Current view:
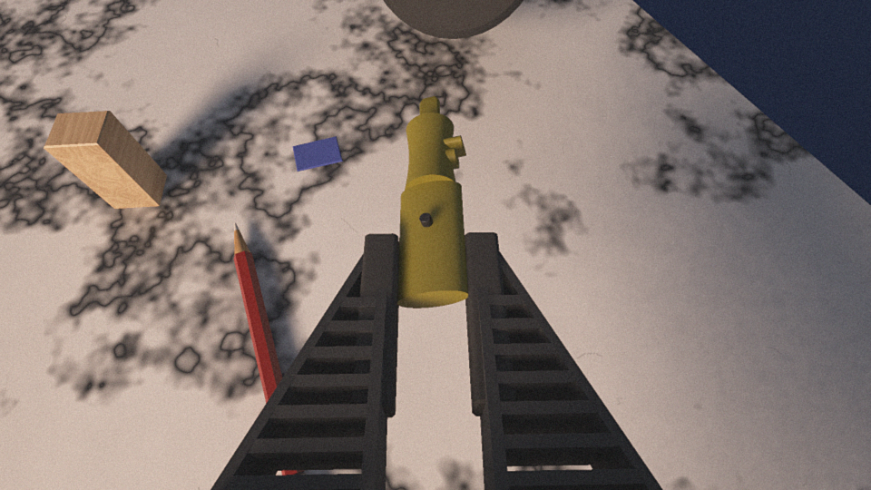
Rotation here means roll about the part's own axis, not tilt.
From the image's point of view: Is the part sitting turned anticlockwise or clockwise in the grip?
anticlockwise
